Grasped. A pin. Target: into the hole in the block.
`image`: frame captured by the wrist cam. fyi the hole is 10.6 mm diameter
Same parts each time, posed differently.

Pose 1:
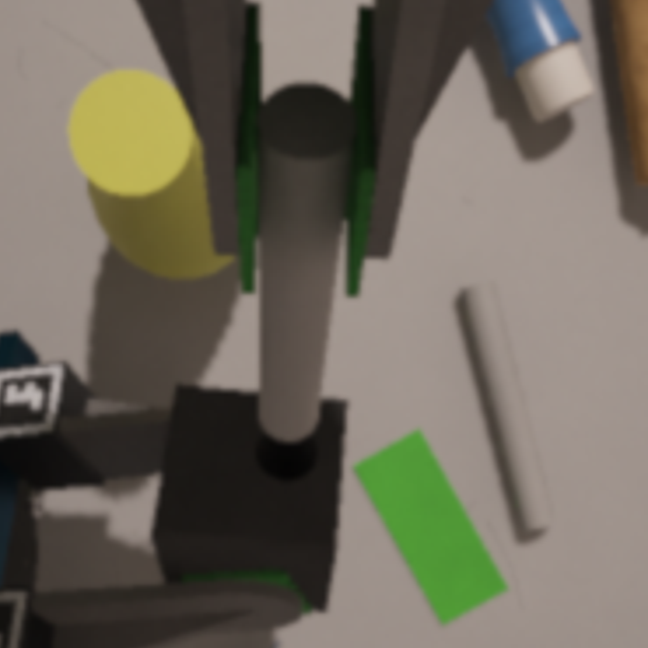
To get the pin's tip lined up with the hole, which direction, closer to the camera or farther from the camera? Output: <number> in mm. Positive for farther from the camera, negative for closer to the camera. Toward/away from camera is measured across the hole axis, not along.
-1
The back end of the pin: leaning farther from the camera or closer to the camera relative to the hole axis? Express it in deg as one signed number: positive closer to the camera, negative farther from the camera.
4
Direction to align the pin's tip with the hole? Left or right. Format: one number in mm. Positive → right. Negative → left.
0
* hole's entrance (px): [287, 452]

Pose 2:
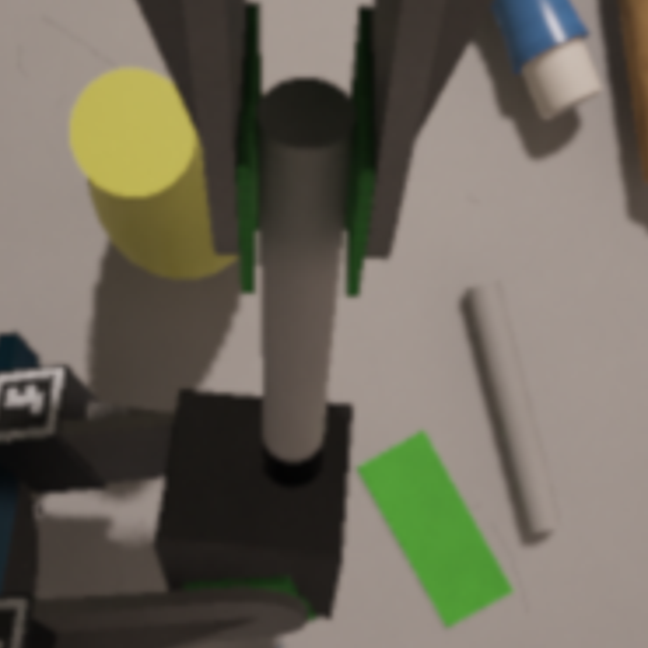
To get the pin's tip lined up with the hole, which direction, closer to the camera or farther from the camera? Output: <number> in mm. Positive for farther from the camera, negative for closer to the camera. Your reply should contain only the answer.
0
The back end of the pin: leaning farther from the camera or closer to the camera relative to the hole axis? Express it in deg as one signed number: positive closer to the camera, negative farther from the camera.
0
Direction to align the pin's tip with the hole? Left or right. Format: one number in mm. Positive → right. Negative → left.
0
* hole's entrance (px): [291, 458]

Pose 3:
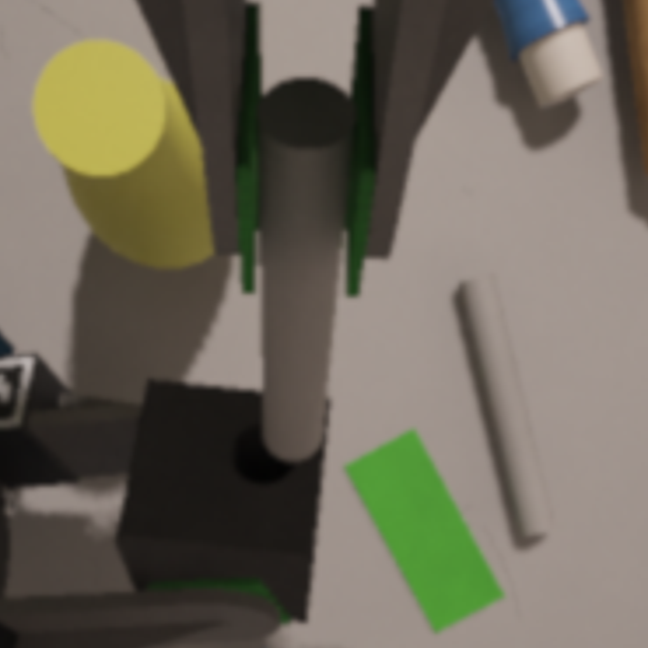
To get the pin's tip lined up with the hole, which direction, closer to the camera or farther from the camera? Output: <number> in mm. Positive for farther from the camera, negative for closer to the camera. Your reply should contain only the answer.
-3
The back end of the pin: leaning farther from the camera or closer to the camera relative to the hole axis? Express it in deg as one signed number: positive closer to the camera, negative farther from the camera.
0
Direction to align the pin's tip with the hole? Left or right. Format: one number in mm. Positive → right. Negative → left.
-5
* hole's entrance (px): [263, 453]

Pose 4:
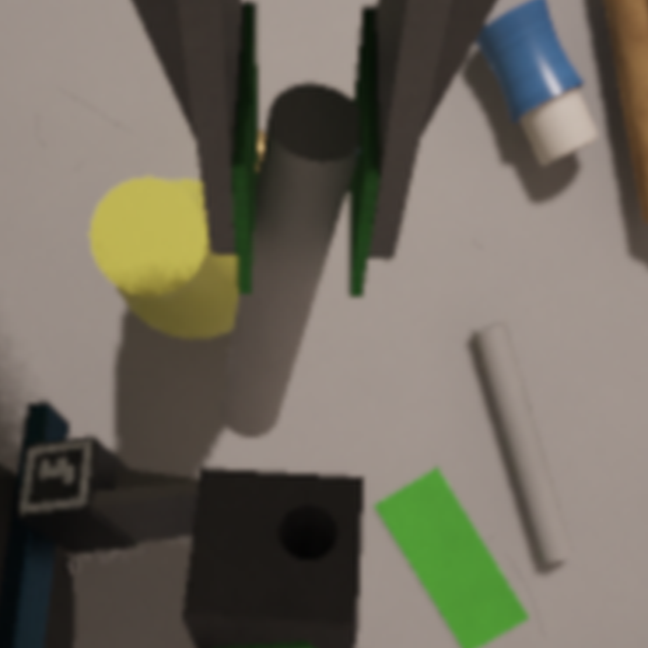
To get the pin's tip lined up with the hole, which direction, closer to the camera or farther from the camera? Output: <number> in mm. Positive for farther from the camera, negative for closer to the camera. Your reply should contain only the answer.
-12
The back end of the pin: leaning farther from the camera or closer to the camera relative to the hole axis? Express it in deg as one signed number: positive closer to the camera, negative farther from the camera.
4
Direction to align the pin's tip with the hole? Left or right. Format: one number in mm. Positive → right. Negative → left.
8
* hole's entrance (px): [308, 532]

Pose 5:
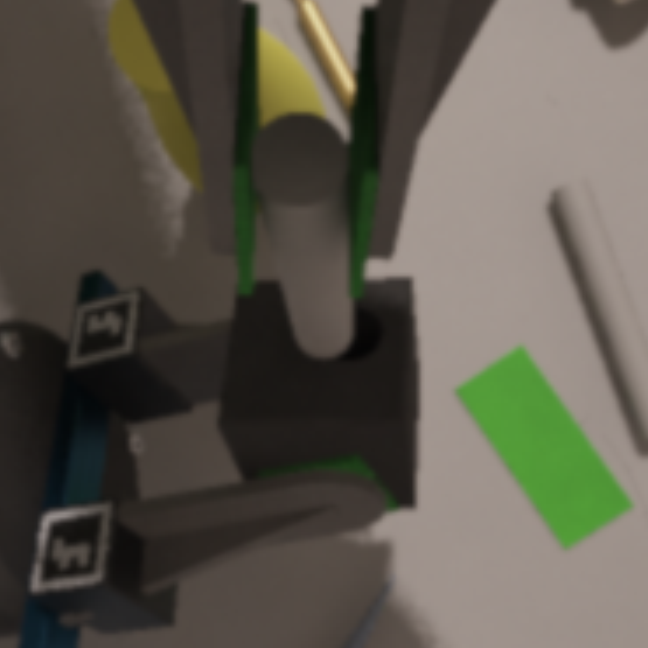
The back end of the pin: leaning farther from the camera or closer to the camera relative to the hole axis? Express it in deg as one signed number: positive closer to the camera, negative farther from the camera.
21
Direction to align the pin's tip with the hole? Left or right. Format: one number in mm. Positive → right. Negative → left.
4
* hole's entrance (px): [350, 333]

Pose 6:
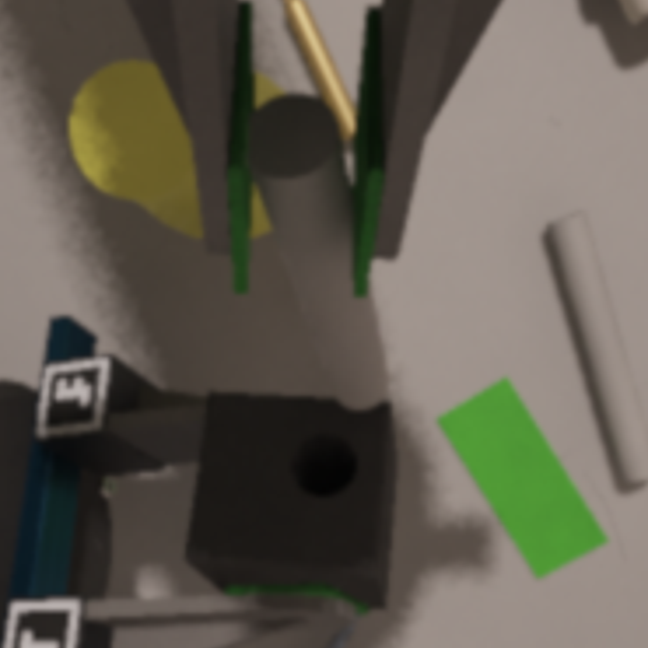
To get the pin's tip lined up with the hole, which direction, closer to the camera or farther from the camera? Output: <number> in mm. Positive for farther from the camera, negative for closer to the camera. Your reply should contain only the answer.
-11
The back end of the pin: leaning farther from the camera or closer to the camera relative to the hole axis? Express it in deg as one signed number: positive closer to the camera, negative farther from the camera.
2
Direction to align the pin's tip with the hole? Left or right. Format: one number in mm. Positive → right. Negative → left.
-9
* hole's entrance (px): [324, 465]

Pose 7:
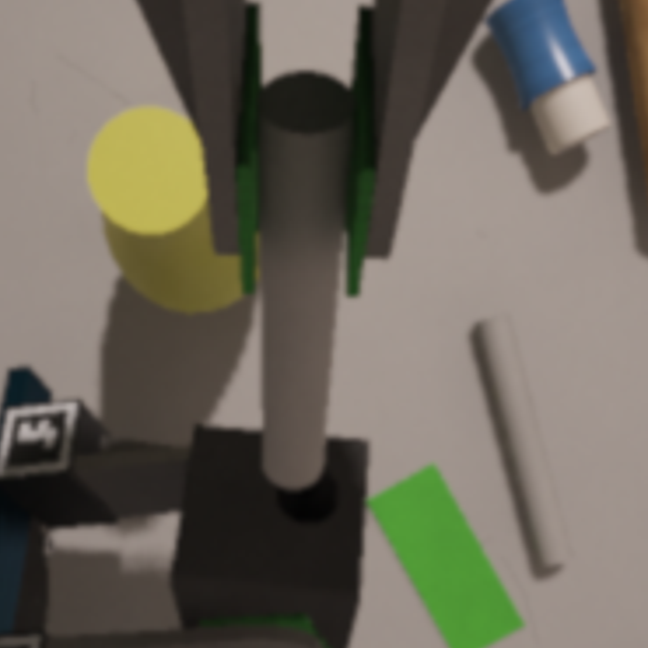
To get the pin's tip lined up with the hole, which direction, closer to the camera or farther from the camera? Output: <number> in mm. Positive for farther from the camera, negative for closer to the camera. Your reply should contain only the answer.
0
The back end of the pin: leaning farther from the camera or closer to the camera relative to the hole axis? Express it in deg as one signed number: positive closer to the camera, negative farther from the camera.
-4
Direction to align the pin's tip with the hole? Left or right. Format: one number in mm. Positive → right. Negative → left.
3
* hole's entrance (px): [308, 494]

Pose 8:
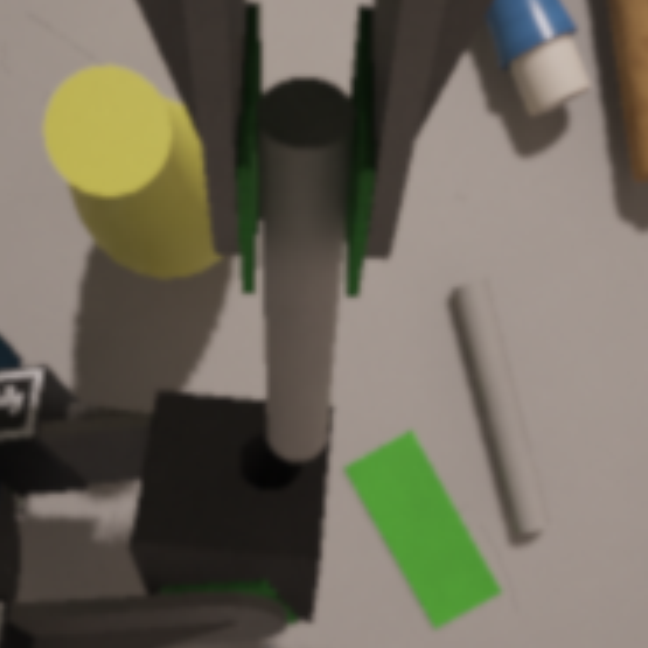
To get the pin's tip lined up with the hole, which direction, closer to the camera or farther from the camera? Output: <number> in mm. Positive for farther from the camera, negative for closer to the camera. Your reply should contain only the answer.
-1
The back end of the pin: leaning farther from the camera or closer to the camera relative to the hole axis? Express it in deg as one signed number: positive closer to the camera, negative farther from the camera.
0
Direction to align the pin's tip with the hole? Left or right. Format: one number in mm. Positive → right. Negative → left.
-4
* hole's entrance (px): [270, 461]
